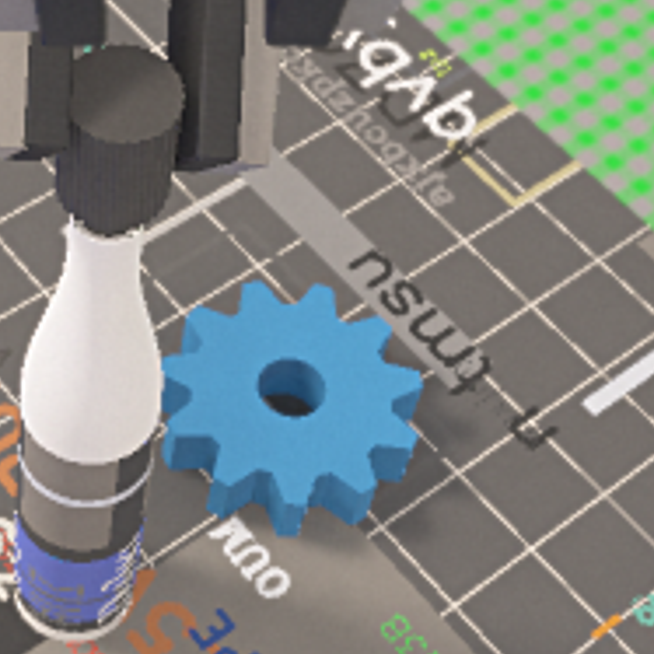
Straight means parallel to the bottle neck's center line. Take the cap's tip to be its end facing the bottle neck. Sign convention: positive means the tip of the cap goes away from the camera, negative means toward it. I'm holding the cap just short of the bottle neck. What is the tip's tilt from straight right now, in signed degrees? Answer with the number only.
4
